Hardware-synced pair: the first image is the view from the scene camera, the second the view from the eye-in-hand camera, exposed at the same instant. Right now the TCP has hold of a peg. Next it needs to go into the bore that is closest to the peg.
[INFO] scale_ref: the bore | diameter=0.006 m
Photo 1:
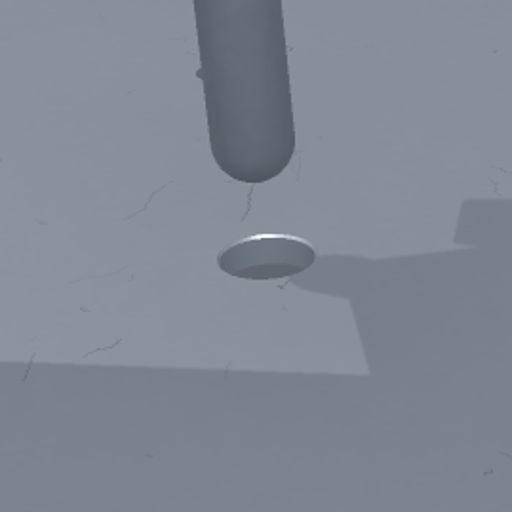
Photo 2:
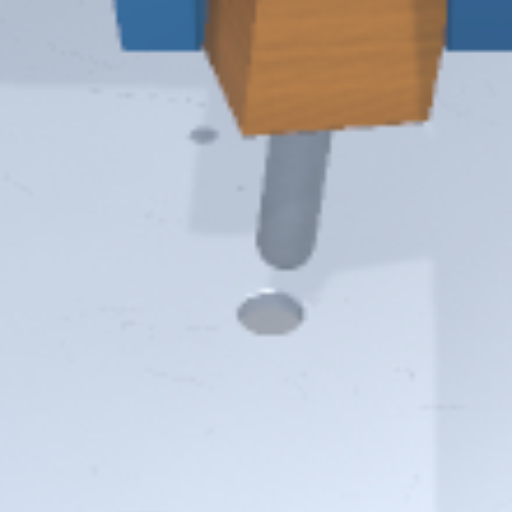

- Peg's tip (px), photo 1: [256, 176]
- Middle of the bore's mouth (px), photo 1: [267, 256]
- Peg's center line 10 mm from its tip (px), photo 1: [240, 31]
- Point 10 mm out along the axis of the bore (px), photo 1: [255, 109]
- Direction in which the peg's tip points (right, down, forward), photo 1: [0.07, 0.78, 0.63]
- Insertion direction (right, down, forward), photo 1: [0.05, 0.83, 0.55]
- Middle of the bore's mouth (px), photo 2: [270, 312]
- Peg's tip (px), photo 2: [282, 262]
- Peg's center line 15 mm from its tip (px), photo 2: [301, 124]
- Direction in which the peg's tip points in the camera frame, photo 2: [-0.12, 0.84, 0.52]
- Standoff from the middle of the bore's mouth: 6 mm
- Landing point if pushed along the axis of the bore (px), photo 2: [282, 313]
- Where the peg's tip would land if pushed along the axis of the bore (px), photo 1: [263, 264]

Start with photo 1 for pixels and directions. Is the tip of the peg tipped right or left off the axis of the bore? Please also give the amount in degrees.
1.3 degrees right

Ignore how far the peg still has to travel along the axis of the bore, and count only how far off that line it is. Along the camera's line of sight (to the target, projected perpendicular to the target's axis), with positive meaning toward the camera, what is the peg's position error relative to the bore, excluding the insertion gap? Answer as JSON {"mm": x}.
{"mm": 1}

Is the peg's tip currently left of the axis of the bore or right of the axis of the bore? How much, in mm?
0 mm

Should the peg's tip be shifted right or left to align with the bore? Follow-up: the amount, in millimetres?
0 mm

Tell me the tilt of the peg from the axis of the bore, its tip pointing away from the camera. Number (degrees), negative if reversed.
+5.2

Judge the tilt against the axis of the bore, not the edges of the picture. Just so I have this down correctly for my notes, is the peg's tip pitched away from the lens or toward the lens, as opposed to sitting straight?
Away

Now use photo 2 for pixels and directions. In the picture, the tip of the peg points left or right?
left

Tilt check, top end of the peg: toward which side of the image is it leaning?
Right
